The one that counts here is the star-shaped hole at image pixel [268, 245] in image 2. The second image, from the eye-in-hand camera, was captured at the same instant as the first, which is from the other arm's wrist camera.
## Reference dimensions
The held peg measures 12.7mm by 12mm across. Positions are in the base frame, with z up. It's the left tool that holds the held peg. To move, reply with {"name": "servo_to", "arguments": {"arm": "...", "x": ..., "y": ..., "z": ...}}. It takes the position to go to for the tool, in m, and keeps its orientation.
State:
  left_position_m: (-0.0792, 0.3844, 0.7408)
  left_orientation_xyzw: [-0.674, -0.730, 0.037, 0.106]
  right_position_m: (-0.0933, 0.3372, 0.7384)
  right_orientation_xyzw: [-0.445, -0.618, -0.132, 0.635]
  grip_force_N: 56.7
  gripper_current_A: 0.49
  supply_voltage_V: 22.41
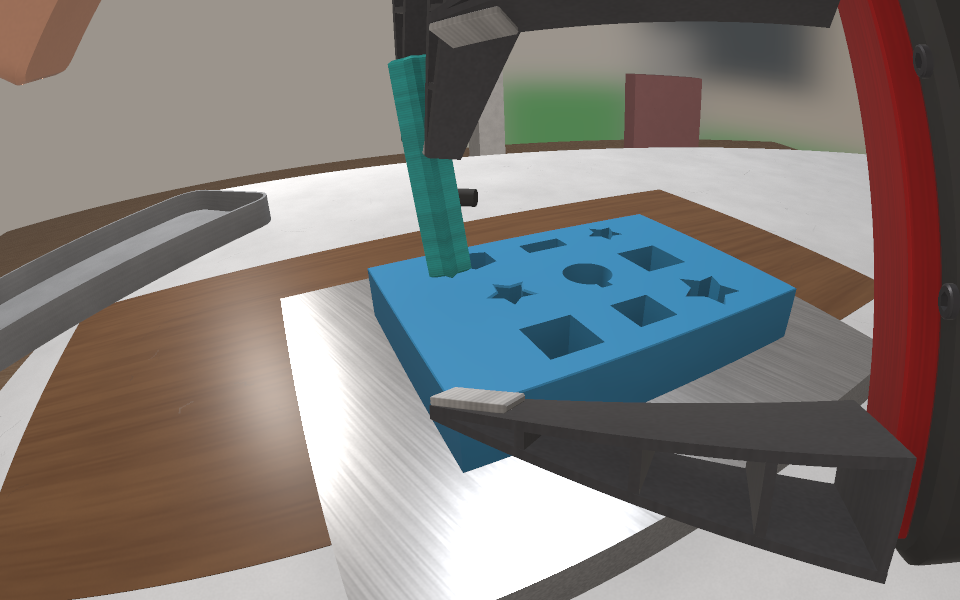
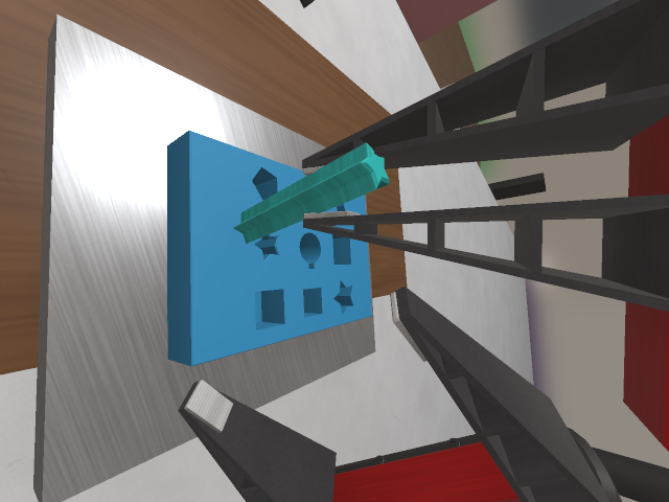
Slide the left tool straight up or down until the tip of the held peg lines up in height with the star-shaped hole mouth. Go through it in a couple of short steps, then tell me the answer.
Now at (-0.0792, 0.3844, 0.7408)
Move by (0.0000, 0.0000, -0.0088)
x: -0.0792 + 0.0000 = -0.0792
y: 0.3844 + 0.0000 = 0.3844
z: 0.7408 - 0.0088 = 0.7320
Answer: {"name": "servo_to", "arguments": {"arm": "left", "x": -0.0792, "y": 0.3844, "z": 0.7320}}
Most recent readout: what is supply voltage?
22.41 V
